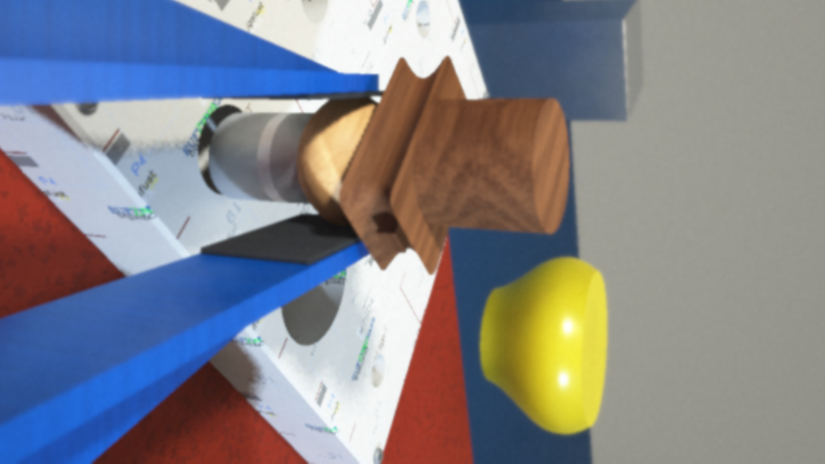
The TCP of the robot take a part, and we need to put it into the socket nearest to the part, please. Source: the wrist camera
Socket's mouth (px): (227, 149)
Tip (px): (236, 155)
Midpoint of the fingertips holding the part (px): (348, 155)
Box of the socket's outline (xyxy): [197, 104, 254, 194]
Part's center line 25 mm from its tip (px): (322, 158)
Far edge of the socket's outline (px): (254, 150)
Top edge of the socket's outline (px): (230, 104)
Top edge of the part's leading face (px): (238, 114)
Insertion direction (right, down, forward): [-0.92, 0.01, 0.39]
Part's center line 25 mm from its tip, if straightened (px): (325, 159)
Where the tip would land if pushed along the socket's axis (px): (231, 155)
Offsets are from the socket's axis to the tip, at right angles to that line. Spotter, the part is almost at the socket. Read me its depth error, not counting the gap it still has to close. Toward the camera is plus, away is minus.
-2 mm
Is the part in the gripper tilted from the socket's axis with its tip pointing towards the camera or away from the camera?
Away
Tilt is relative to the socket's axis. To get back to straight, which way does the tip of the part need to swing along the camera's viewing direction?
Toward the camera
